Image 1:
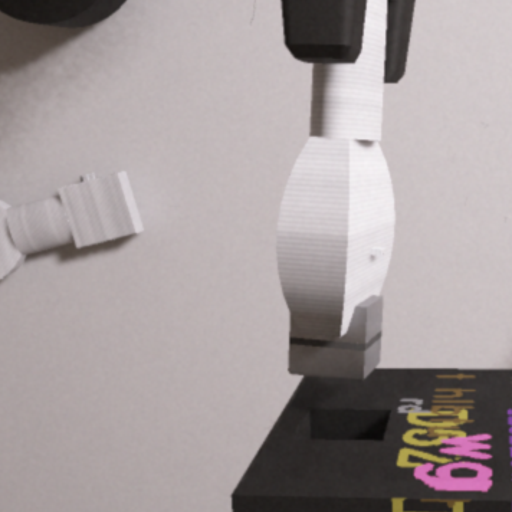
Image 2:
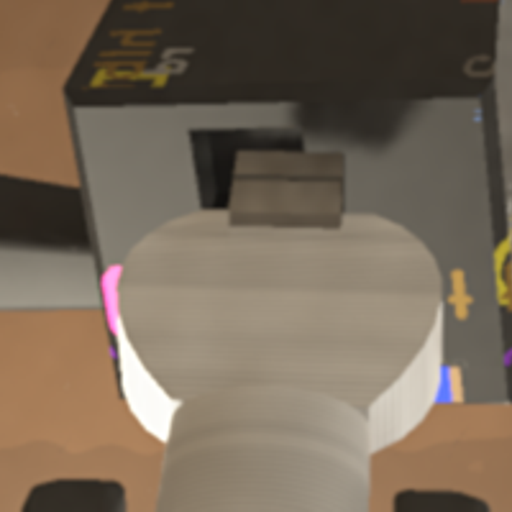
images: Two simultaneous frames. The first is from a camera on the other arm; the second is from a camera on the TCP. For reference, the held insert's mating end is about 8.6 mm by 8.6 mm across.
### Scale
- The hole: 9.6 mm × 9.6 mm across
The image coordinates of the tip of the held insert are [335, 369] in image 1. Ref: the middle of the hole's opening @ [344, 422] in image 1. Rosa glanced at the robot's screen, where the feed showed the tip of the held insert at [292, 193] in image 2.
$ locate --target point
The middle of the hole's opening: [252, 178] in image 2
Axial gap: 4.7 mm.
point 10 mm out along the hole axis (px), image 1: [341, 335]
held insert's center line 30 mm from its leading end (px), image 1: [347, 104]
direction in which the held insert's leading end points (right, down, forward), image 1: [-0.05, 0.99, 0.13]
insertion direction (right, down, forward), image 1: [0.03, 0.98, 0.20]
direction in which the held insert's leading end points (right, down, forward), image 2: [0.09, -0.41, 0.91]
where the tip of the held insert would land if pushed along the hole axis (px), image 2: [300, 162]
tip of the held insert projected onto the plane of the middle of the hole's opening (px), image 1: [336, 408]
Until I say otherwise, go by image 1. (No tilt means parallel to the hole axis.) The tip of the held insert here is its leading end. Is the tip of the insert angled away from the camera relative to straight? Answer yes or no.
no
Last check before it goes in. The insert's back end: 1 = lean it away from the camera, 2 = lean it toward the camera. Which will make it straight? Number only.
2
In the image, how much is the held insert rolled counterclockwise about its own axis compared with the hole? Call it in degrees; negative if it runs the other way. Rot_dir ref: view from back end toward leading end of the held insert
-6
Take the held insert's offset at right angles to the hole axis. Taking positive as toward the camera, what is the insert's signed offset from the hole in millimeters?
-5 mm
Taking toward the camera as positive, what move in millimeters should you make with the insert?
5 mm
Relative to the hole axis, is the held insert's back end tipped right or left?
right
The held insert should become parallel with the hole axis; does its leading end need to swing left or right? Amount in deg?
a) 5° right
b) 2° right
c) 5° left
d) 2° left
a
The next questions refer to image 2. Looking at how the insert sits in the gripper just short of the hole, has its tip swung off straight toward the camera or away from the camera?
Its tip has swung 2° toward the camera.
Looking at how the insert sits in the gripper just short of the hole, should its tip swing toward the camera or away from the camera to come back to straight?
Its tip should swing 2° away from the camera.
